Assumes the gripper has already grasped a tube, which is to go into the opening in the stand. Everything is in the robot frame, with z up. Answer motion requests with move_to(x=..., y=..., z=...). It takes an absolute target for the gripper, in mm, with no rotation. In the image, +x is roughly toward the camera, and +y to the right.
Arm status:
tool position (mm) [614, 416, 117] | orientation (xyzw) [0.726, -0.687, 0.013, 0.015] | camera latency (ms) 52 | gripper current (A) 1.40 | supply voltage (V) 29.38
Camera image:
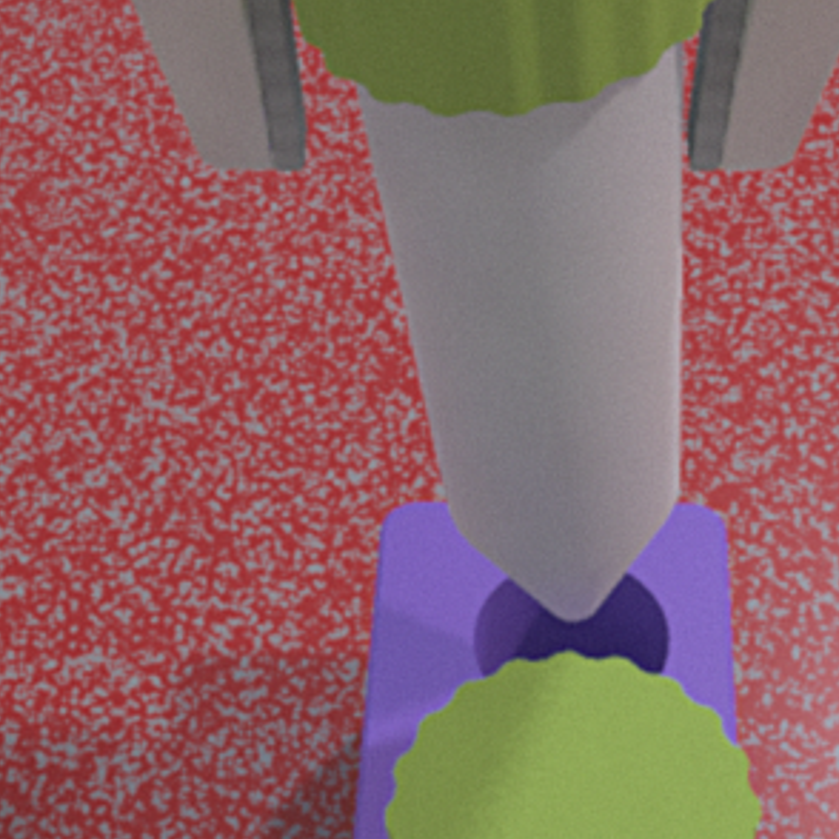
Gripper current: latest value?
1.40 A
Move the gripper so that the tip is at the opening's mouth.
move_to(x=610, y=416, z=102)
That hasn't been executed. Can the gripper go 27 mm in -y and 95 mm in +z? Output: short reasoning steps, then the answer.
Now at [614, 416, 117]
Move by [0, -27, 95]
x: 614 + 0 = 614
y: 416 - 27 = 389
z: 117 + 95 = 212
Final answer: move_to(x=614, y=389, z=212)
